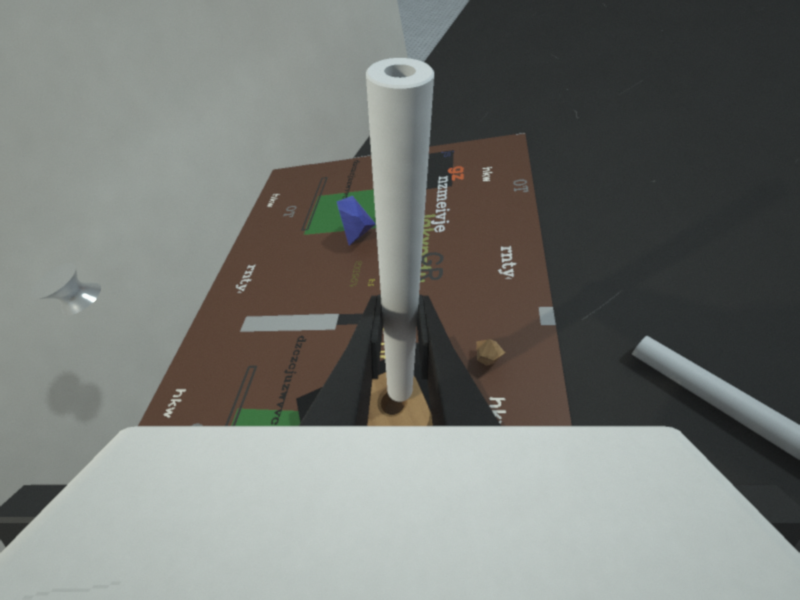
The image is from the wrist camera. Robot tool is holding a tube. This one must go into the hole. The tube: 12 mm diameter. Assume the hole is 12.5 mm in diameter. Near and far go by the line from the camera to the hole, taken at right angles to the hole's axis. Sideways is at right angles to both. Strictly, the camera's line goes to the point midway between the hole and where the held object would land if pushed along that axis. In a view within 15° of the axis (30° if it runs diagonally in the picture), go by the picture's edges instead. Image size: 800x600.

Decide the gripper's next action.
Tilt the tube's back end 11 degrees left and 7 degrees away from the camera, pivoting on its bottom. Shift the tube 6.1 mm left and 1.2 mm toward the camera. Then guide it straight in.
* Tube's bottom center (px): [399, 389]
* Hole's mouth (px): [392, 401]
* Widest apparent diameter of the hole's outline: 26 px
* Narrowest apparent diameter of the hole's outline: 23 px
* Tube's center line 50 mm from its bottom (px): [399, 335]
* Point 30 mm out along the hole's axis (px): [375, 375]
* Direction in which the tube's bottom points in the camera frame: [0.00, 0.60, 0.80]
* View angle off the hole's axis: 25 degrees
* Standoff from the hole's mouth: 3.8 mm
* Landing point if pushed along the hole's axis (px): [401, 392]
